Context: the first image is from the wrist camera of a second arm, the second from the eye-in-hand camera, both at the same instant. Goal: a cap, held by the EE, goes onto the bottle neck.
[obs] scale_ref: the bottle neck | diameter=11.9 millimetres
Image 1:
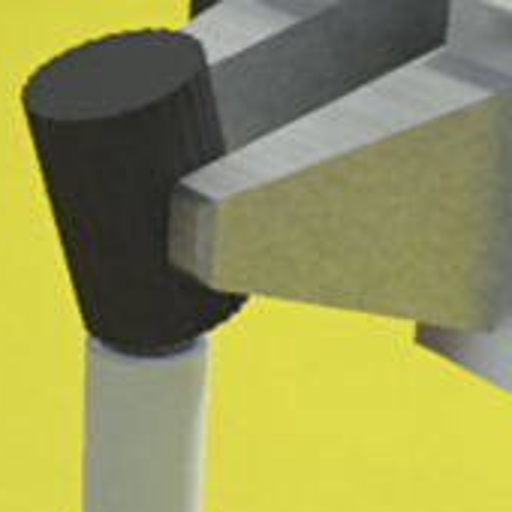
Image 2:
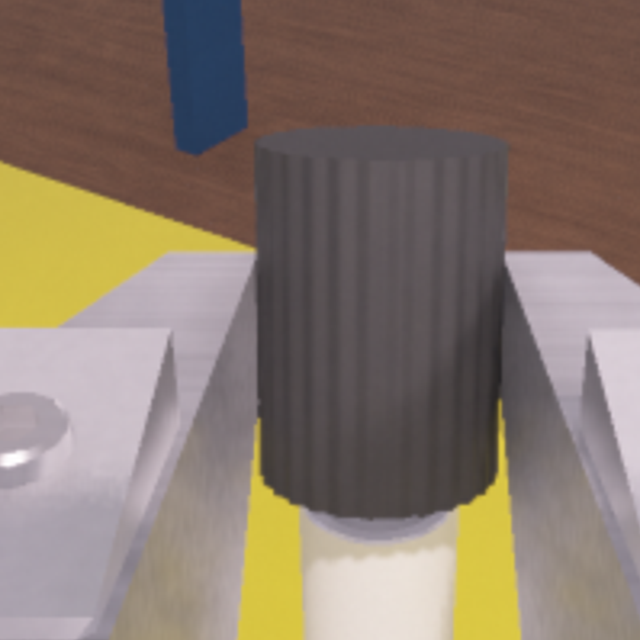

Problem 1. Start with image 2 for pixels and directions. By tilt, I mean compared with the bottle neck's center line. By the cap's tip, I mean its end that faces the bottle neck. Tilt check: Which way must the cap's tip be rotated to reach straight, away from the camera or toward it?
The tip must be rotated 17.1° away from the camera.
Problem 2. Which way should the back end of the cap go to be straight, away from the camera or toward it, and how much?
Toward the camera, 17.1 degrees.
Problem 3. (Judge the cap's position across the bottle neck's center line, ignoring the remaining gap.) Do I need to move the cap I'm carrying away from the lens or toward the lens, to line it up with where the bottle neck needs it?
I need to move it away from the lens.
